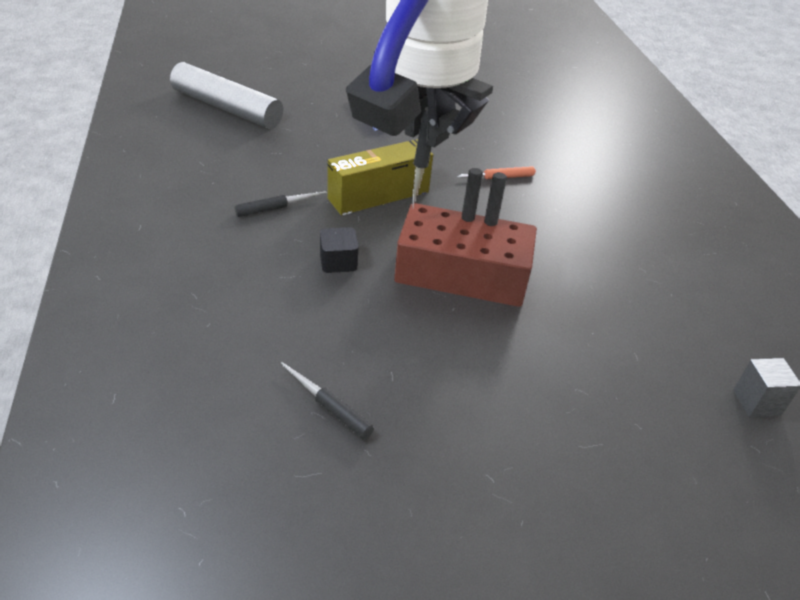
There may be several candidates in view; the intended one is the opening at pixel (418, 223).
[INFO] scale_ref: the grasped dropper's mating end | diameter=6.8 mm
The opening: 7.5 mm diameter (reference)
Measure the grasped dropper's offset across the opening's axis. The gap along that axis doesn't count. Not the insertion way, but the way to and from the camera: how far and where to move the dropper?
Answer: 3 mm closer to the camera
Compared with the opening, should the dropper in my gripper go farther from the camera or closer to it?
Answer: It should go closer to the camera.
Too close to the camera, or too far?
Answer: Too far.
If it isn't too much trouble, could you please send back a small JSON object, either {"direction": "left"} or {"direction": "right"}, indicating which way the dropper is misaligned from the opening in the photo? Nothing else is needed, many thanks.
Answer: {"direction": "left"}
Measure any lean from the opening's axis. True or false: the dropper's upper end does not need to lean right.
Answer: true
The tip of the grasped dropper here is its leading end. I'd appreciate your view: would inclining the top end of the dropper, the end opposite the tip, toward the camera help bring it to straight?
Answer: Yes
